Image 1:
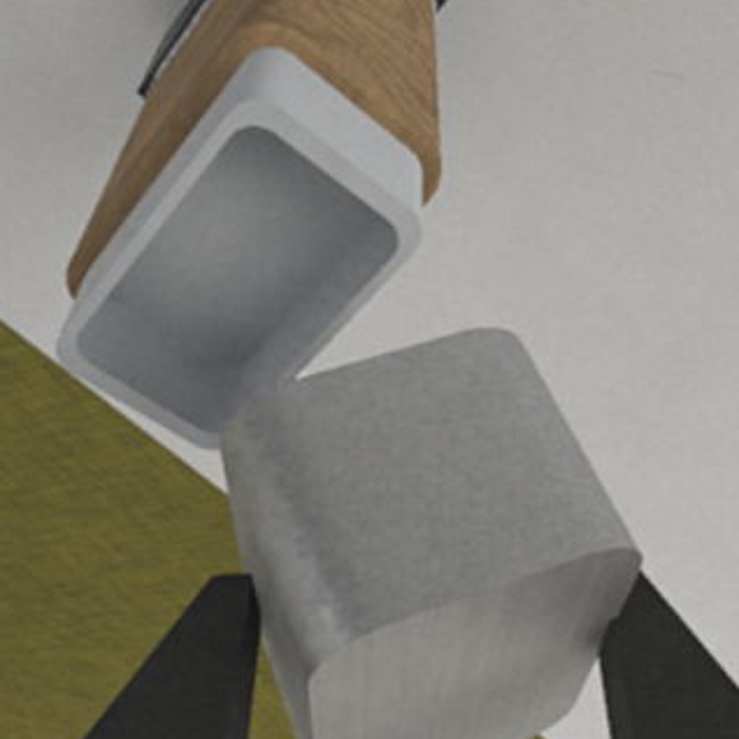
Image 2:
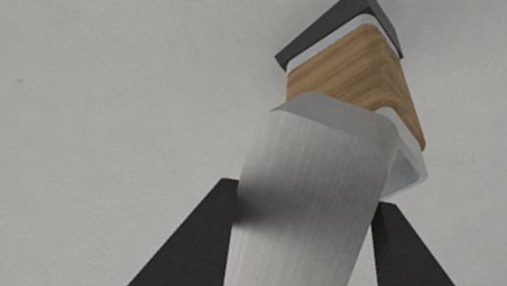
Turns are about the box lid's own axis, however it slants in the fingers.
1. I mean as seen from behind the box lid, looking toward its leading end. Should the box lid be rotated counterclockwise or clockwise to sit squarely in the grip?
Counterclockwise

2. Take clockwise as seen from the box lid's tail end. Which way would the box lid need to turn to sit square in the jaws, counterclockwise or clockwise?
Counterclockwise

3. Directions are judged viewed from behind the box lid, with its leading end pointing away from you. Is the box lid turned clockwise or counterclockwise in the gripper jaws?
Clockwise

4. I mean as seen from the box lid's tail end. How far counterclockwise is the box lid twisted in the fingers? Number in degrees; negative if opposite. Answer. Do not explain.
-4
